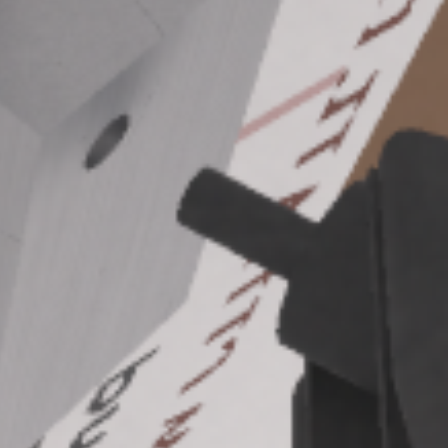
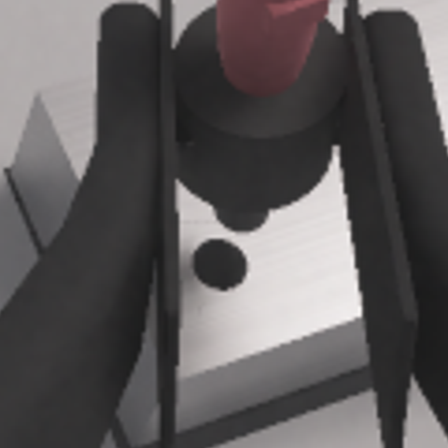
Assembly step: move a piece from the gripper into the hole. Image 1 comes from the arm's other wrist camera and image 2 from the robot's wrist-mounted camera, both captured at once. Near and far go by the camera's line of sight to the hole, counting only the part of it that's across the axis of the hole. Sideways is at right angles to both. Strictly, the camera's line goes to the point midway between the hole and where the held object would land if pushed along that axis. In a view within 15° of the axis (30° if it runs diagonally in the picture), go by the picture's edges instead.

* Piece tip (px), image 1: (193, 194)
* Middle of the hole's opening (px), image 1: (107, 141)
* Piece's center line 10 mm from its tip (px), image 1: (331, 267)
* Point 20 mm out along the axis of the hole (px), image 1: (355, 338)
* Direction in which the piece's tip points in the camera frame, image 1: [-0.85, -0.45, 0.26]
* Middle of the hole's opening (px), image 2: (220, 264)
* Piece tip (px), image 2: (241, 209)
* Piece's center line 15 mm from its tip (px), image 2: (256, 99)
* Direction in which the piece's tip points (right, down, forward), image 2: [-0.02, 0.55, 0.83]
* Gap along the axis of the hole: 6 mm
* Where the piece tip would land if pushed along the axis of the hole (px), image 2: (221, 245)
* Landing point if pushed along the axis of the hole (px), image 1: (120, 136)
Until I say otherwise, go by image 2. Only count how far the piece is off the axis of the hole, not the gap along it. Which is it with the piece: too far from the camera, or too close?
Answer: Too far from the camera, 1 mm.
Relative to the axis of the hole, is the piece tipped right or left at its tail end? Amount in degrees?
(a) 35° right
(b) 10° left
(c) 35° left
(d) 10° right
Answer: b
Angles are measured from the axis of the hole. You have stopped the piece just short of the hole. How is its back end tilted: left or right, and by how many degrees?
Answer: Left, 10°
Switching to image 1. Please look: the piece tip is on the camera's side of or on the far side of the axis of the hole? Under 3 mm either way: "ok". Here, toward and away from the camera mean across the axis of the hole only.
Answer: ok
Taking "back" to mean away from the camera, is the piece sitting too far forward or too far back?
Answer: too far back
